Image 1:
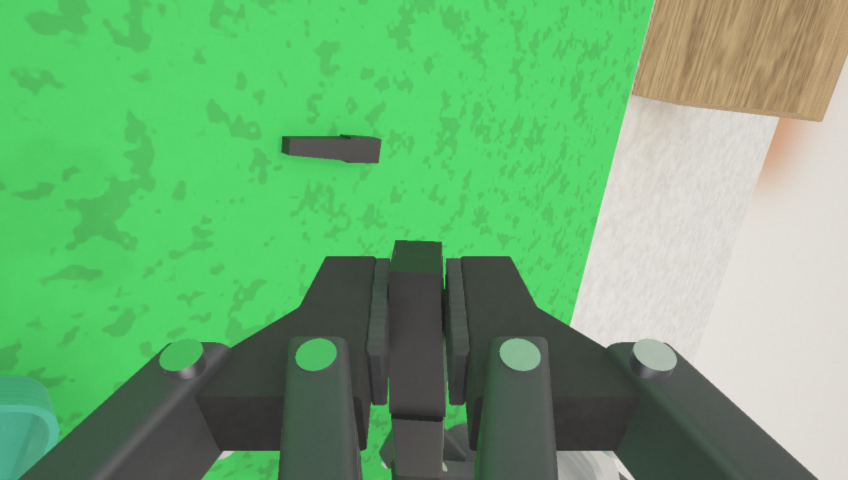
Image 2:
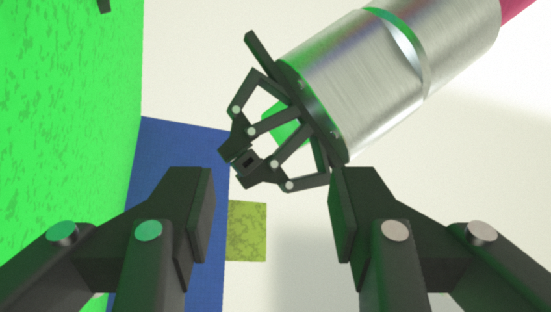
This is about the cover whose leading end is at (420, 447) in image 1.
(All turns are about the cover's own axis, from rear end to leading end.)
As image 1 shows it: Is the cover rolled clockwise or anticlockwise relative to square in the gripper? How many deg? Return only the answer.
5° clockwise
